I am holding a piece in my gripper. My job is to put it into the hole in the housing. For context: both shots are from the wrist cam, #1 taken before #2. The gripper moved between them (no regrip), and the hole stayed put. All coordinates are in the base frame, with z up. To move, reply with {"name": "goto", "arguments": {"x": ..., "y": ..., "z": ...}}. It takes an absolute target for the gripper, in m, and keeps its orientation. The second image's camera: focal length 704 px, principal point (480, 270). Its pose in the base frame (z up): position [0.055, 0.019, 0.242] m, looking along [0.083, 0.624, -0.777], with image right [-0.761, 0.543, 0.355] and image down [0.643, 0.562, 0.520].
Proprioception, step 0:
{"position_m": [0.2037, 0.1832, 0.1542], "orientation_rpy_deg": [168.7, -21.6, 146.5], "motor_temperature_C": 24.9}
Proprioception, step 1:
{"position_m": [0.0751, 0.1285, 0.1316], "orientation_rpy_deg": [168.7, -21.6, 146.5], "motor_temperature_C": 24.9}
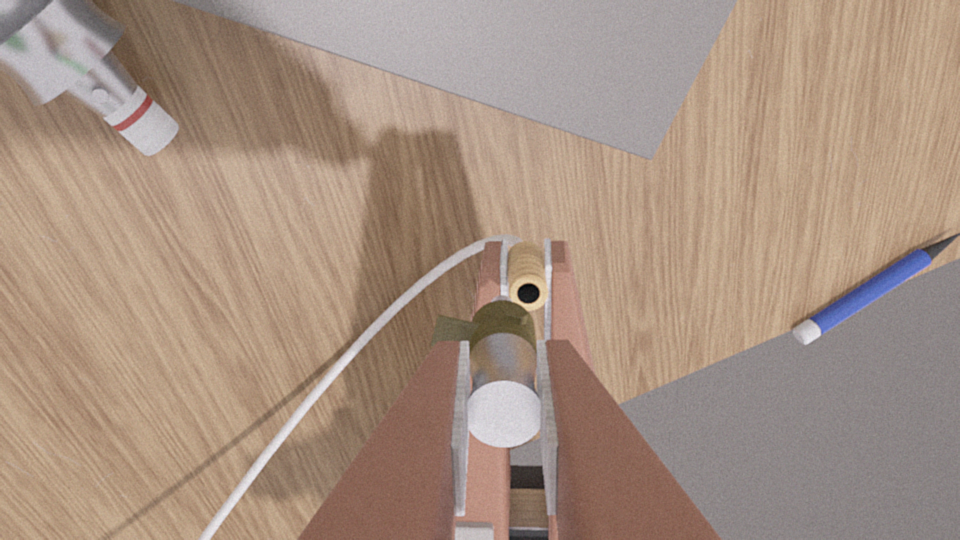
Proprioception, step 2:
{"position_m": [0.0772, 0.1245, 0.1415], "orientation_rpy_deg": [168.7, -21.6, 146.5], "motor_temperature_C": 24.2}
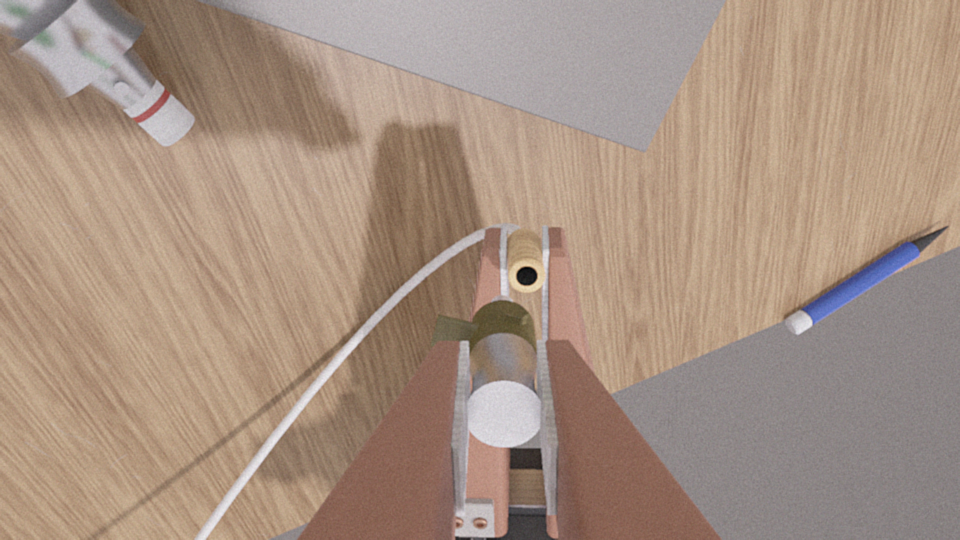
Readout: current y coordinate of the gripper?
0.1245 m
